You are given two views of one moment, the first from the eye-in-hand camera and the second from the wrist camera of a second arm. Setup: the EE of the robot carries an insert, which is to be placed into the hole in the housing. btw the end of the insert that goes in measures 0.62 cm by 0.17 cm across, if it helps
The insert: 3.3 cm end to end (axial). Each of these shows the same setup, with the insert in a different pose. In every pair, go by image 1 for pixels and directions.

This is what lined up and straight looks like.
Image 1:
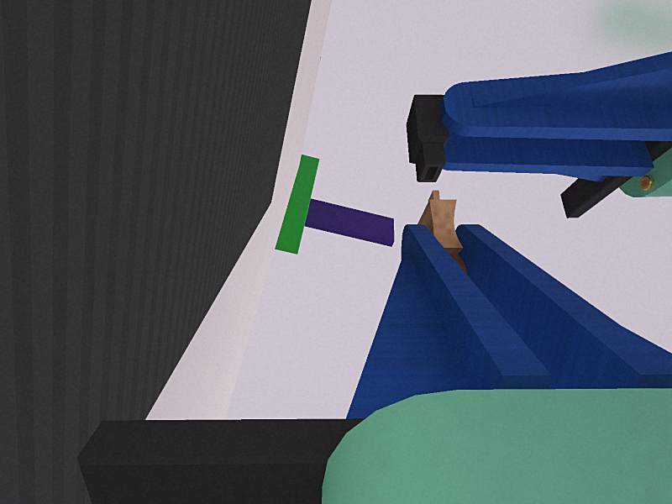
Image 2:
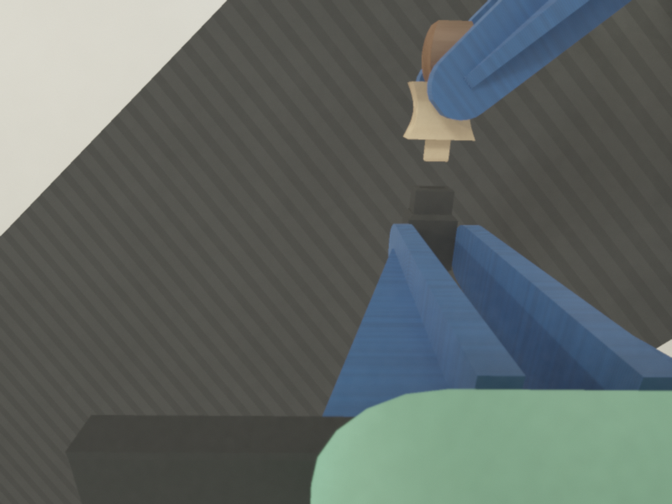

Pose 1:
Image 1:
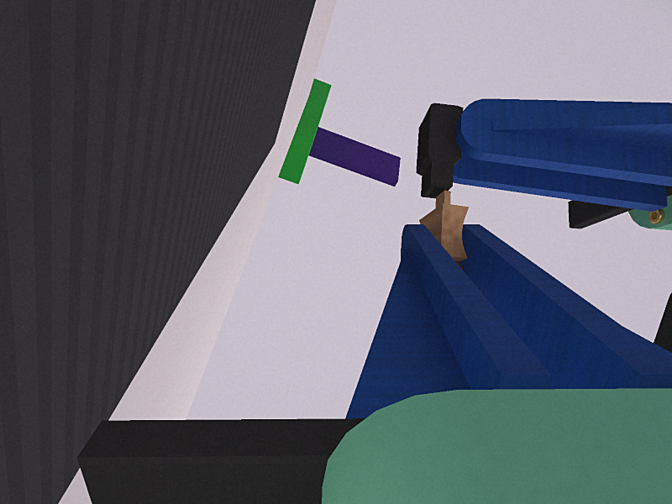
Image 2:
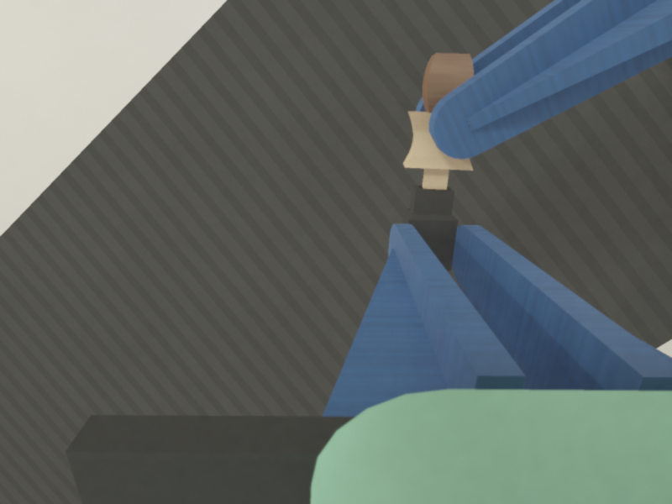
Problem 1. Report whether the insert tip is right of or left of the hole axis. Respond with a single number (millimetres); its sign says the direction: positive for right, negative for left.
+2.0

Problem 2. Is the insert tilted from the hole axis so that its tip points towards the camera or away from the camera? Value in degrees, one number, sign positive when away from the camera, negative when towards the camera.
0

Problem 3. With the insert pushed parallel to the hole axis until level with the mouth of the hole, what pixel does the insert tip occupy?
[443, 193]

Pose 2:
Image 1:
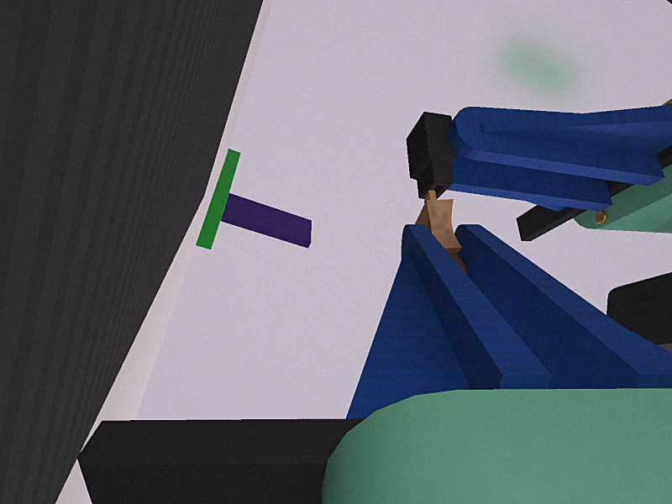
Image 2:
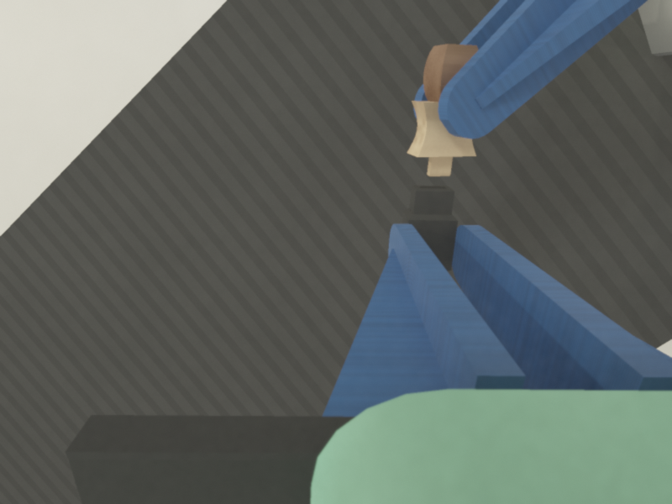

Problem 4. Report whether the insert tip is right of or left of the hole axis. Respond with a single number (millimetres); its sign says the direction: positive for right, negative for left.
-1.9

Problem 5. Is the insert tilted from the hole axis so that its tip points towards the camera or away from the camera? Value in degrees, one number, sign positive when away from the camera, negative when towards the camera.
-1

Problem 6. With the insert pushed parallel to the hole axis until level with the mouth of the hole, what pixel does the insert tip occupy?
[428, 187]

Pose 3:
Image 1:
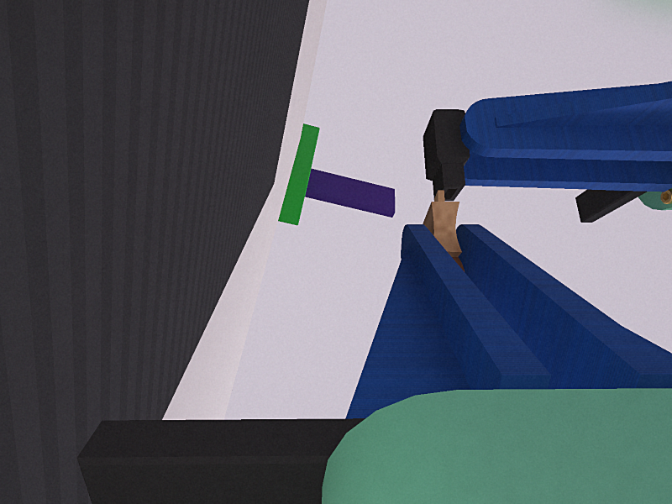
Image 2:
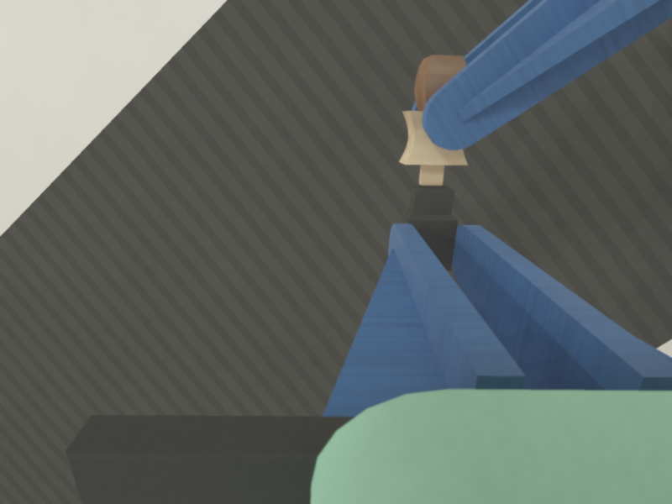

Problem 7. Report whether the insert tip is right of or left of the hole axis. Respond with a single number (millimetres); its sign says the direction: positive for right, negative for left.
-2.8

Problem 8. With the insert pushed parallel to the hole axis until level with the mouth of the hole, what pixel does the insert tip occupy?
[439, 193]

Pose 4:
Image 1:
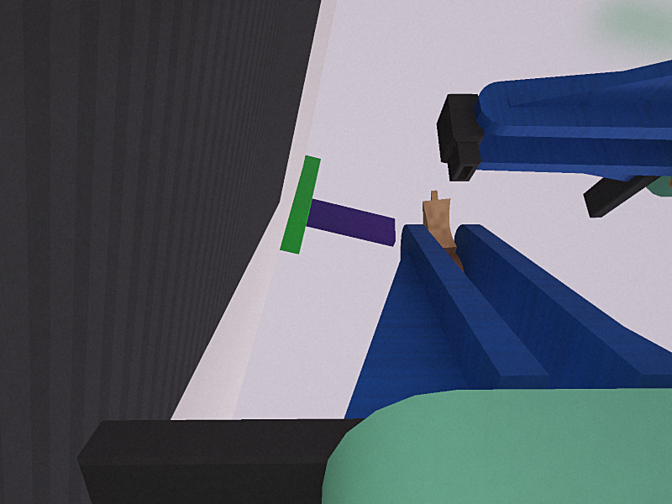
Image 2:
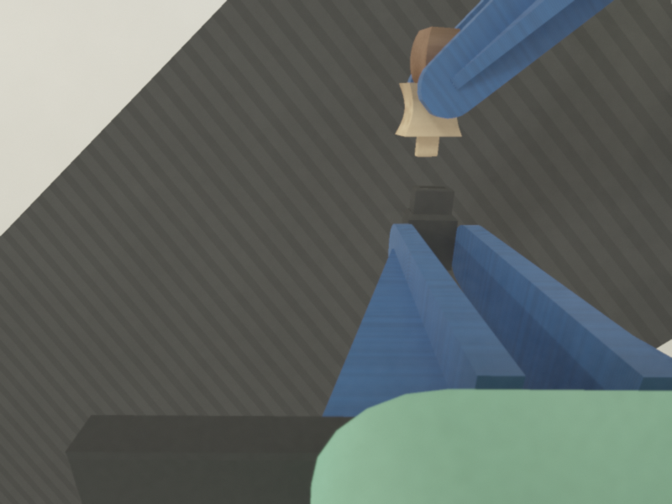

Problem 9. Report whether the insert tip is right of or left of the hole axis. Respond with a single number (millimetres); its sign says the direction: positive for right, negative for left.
-9.3

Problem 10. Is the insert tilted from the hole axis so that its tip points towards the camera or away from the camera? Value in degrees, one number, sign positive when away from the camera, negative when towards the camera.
0

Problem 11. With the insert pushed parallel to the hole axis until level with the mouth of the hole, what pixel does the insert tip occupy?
[431, 173]

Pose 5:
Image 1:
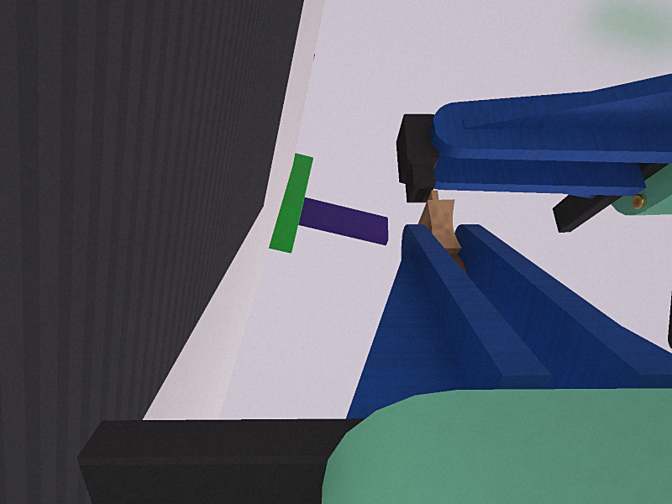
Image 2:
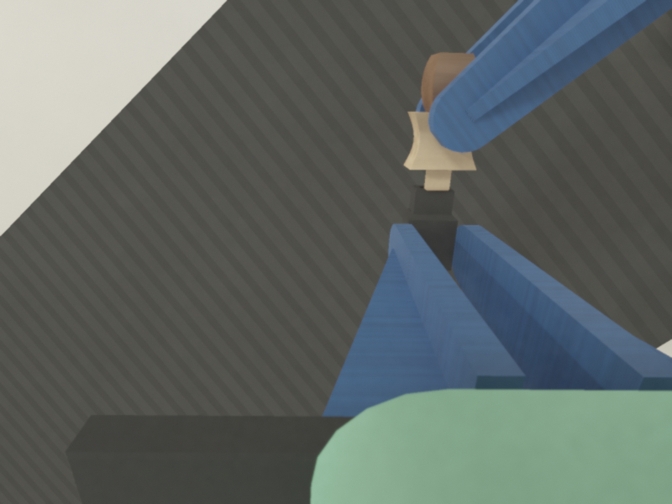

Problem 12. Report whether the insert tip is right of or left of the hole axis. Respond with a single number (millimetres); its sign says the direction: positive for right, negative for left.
+3.2

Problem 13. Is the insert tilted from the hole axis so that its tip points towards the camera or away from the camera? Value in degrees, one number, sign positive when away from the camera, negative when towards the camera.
0

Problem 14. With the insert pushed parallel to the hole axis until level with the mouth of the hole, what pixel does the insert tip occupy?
[432, 194]
